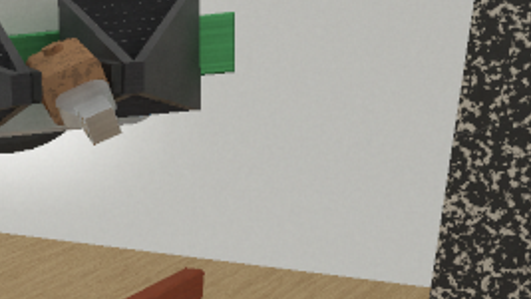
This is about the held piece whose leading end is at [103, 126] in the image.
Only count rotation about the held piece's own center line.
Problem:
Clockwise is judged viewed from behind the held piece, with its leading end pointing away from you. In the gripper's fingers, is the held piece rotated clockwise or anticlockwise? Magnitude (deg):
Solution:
Clockwise, 19°
